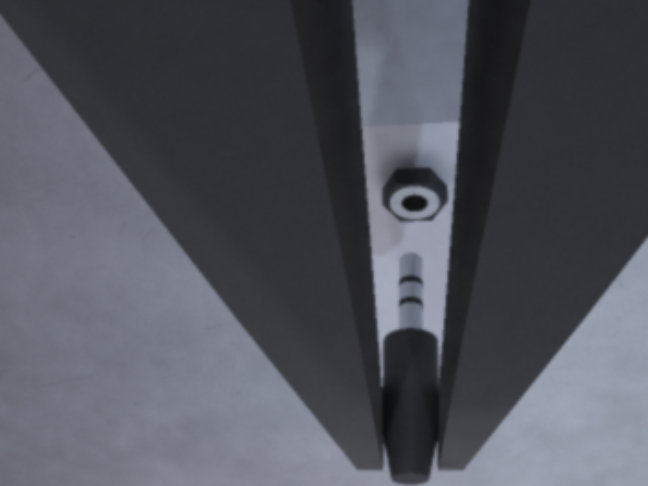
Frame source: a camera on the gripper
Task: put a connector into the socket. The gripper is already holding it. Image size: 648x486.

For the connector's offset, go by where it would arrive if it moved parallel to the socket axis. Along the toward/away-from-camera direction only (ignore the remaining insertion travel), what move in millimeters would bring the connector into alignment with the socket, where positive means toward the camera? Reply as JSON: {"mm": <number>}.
{"mm": -0.7}
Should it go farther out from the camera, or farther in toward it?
Farther out from the camera, 0.7 mm.
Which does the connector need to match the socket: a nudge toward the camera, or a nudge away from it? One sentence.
It needs a nudge away from the camera.
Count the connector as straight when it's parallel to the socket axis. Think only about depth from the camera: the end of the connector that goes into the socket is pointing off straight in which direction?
Away from the camera
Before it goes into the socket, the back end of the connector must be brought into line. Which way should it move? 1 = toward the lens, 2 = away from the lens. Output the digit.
2
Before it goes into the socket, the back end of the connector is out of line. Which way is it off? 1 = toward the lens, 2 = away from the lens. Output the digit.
1
